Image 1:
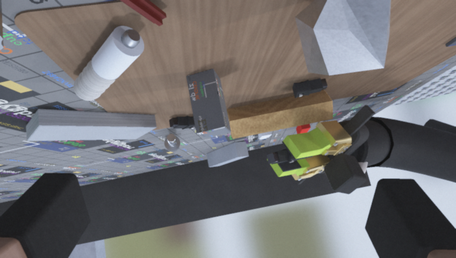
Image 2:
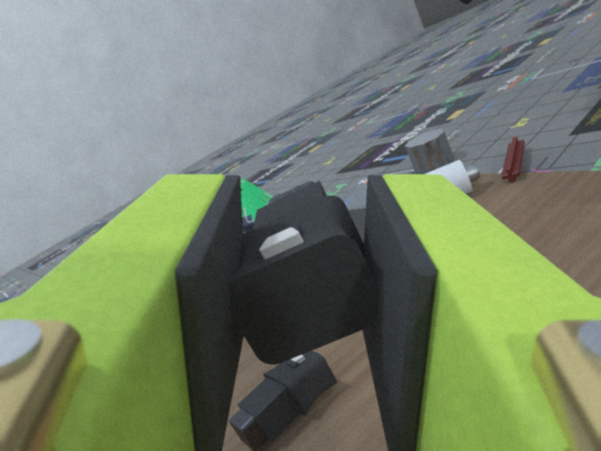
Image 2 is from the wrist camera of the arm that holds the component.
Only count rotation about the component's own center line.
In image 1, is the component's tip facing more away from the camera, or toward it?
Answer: Toward

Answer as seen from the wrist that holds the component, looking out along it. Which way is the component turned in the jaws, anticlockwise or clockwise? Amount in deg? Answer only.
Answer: 26° anticlockwise

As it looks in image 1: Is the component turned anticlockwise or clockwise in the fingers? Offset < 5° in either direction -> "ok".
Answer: Clockwise

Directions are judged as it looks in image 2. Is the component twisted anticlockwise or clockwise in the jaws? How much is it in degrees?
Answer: 26° anticlockwise

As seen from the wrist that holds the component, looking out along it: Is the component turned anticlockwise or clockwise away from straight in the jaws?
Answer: Anticlockwise

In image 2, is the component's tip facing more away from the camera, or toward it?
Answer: Away
